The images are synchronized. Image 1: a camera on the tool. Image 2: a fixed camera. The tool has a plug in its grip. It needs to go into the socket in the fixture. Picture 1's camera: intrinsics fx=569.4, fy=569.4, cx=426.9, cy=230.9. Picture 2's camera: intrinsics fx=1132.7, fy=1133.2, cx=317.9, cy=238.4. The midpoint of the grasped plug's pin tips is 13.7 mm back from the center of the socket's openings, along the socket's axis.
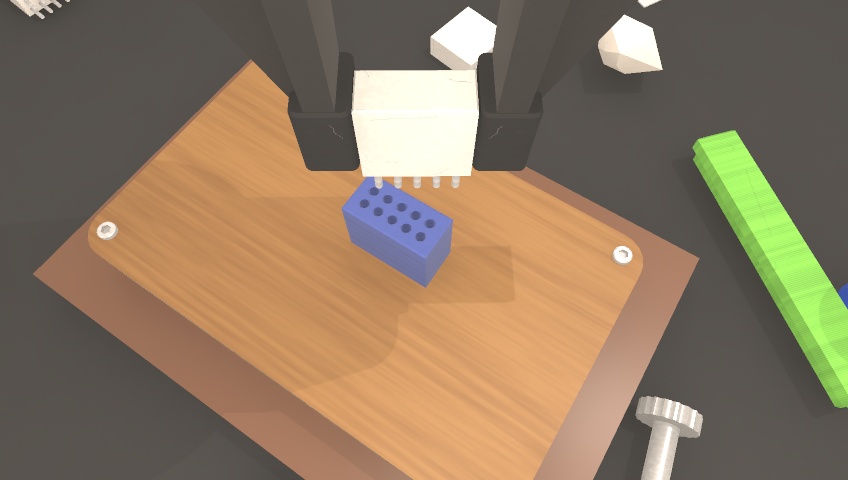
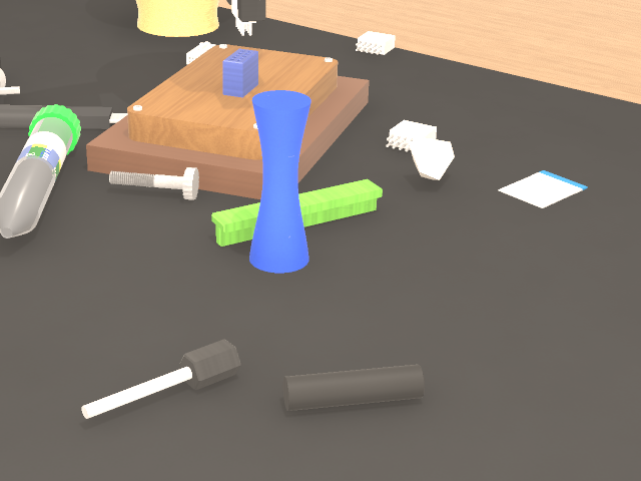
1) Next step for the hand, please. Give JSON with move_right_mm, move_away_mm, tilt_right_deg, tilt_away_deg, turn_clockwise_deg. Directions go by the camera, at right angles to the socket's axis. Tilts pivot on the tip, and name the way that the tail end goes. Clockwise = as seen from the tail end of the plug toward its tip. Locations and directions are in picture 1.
{"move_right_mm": -4.5, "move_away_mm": -0.1, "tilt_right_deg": 0, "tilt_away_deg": -1, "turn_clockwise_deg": 34}
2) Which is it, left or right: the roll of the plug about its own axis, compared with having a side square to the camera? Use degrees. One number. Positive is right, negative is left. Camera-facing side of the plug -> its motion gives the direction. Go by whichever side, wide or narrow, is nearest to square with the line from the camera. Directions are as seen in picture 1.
-1
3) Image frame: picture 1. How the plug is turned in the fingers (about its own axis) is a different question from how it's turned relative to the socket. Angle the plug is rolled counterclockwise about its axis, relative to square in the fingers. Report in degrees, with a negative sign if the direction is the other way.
0
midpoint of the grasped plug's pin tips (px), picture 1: x=417, y=176
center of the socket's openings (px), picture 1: x=396, y=213
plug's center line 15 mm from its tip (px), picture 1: x=416, y=127
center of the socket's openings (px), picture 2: x=240, y=55
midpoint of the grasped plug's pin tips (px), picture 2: x=243, y=30
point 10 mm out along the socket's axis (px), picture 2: x=240, y=35
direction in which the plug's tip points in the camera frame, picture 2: [-0.05, 0.89, 0.45]
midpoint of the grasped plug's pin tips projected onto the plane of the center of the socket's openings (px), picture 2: x=243, y=58
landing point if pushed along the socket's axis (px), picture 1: x=418, y=211
